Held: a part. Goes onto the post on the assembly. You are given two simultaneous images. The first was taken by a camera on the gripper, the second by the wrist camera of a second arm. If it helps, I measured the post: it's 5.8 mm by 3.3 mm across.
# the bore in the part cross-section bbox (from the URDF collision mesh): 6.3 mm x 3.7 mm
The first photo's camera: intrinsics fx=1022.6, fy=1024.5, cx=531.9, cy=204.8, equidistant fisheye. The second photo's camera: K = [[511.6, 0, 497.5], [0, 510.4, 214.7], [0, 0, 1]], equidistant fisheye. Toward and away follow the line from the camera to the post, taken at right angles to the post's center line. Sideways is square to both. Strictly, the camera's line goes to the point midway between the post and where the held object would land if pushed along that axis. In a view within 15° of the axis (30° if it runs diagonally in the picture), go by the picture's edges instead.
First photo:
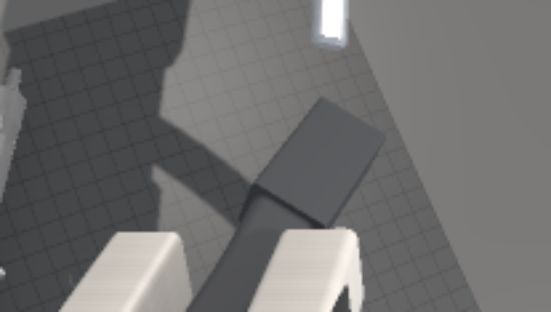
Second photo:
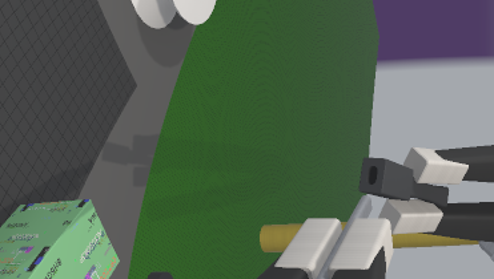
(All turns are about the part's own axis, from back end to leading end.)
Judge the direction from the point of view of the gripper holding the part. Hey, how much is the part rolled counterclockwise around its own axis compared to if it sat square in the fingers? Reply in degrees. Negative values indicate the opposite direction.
-28.7
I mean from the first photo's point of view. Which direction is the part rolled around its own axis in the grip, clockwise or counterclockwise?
Clockwise
